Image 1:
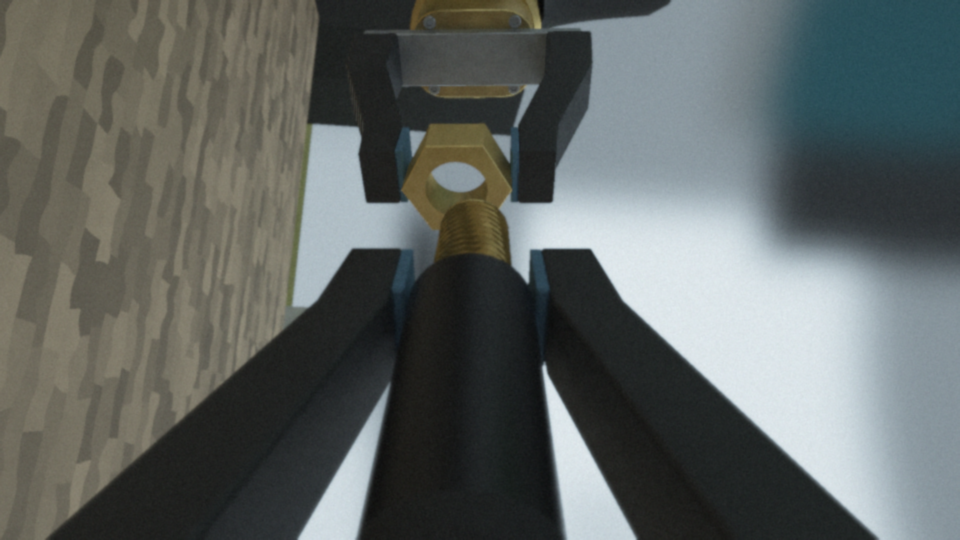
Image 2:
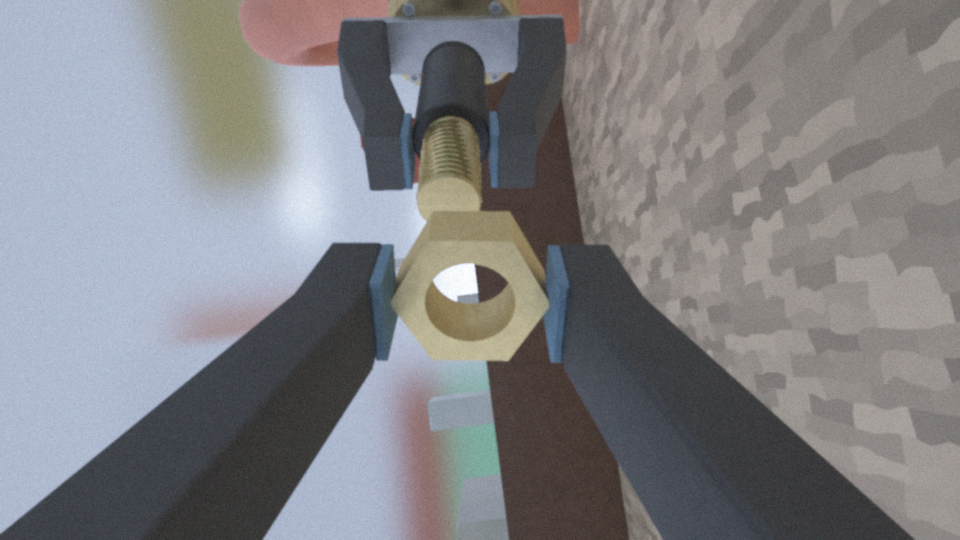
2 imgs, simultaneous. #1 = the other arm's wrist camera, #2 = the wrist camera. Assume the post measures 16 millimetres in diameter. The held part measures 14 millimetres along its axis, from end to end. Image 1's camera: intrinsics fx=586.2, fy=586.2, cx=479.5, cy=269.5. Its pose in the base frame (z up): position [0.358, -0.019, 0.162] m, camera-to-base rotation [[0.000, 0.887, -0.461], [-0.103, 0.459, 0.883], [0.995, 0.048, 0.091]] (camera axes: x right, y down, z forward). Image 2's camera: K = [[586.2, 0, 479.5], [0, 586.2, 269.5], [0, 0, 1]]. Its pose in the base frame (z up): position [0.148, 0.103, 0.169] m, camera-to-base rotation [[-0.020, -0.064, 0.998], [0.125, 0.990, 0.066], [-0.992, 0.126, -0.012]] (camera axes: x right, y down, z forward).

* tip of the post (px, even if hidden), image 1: [474, 229]
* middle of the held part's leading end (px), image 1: [456, 190]
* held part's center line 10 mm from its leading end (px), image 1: [458, 172]
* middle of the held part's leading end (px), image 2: [471, 268]
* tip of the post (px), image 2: [448, 204]
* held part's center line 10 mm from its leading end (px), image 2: [470, 294]
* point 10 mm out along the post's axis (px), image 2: [448, 227]
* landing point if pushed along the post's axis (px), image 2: [470, 203]
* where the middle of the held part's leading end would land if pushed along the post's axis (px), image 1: [451, 229]
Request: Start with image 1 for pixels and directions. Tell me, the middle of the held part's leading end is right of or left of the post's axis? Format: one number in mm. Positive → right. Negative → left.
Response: -5.0
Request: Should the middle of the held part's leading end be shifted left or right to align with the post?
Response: right
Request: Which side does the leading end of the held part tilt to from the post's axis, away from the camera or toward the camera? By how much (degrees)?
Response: away, 10°
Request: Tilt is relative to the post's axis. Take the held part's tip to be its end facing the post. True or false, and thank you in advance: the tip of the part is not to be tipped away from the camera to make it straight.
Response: True
